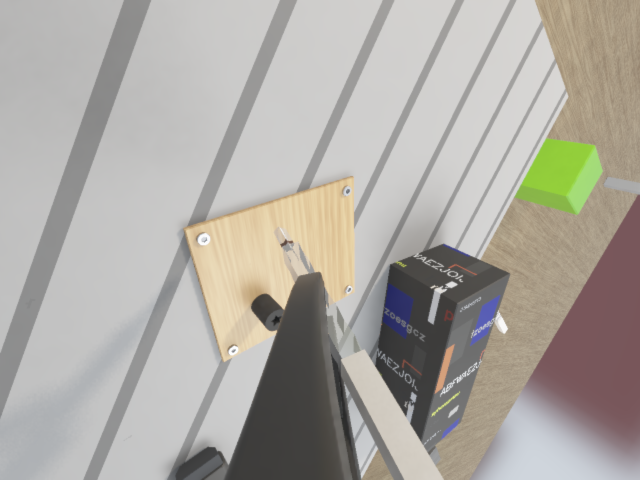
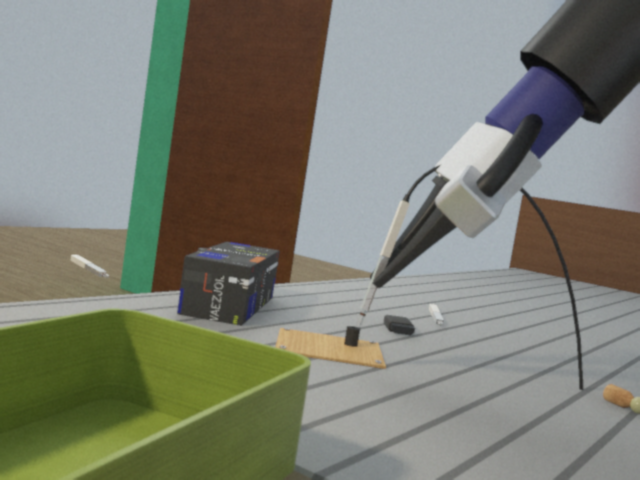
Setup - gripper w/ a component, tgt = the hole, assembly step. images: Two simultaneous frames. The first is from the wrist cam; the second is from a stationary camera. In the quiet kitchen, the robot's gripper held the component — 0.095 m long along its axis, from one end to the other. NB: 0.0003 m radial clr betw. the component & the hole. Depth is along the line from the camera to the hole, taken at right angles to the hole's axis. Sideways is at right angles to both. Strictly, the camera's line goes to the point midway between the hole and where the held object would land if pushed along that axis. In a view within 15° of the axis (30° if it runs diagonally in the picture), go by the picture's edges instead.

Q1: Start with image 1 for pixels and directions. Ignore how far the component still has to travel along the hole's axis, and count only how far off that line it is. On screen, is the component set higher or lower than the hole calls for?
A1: higher

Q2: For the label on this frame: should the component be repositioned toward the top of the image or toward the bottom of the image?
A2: Bottom

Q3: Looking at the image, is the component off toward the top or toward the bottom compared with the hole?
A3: It's off toward the top of the image.

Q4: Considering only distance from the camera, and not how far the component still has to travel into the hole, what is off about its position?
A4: It is too close to the camera

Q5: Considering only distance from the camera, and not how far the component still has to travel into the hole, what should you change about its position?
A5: Move it farther from the camera

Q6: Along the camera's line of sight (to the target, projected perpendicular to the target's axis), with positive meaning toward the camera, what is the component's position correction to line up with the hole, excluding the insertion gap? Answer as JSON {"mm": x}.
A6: {"mm": -42.1}

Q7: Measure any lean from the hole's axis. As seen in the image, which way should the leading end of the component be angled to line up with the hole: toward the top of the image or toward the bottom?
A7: bottom

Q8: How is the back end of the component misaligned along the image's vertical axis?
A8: Tilted down
